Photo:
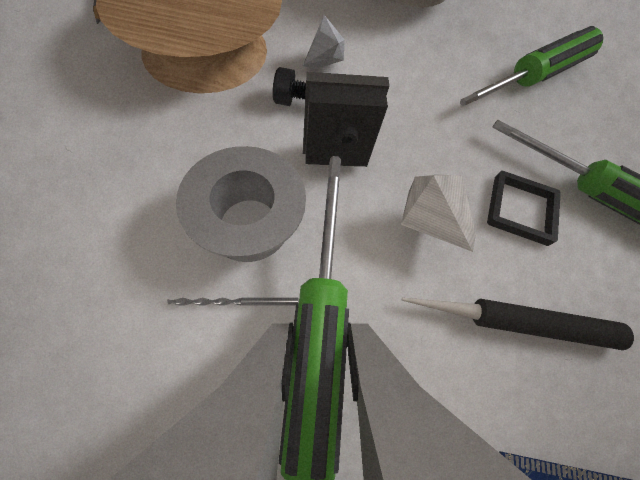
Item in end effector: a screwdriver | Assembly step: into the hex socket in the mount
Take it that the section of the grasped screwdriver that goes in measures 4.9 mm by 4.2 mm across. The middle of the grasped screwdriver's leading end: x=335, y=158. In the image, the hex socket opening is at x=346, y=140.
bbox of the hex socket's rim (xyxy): [341, 136, 352, 144]
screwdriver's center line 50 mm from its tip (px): x=325, y=270
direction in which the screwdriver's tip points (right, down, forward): [0.09, -0.96, 0.28]
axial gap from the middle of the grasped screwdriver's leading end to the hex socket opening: 8.1 mm
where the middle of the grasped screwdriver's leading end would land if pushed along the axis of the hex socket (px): x=335, y=143
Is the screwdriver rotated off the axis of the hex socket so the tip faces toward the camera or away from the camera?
toward
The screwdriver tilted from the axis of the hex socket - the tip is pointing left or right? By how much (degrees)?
right, 6°
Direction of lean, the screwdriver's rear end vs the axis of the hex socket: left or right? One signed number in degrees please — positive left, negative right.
6
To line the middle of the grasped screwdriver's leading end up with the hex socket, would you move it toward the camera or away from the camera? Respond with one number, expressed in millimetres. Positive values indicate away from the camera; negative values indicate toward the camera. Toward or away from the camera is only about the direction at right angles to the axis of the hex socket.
-1.5
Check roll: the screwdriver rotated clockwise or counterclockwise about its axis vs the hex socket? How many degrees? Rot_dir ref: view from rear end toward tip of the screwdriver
Unclear from this view: somewhere between 7° clockwise and 25° counterclockwise. A closer look or another angle would help.
